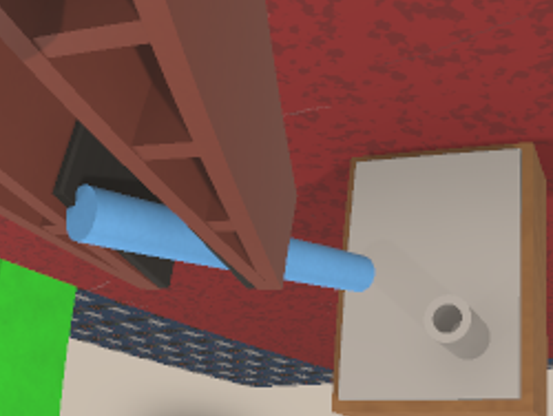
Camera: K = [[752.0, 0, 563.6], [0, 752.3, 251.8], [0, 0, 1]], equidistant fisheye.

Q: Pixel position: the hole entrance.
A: (447, 318)
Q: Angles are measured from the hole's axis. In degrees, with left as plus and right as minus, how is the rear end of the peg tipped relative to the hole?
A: +12°
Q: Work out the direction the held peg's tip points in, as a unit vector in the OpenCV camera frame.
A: [0.32, 0.14, 0.94]
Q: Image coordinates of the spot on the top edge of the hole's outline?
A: (448, 303)
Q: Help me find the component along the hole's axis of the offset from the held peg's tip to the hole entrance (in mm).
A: 37.9
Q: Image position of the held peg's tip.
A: (359, 273)
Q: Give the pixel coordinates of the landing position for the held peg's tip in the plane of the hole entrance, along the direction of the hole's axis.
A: (423, 325)
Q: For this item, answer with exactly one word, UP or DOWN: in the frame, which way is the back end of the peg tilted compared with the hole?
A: DOWN
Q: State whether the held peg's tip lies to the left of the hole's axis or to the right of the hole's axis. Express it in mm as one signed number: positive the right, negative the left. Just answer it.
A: -5.3
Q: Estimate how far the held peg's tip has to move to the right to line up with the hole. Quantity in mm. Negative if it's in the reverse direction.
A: +5.3
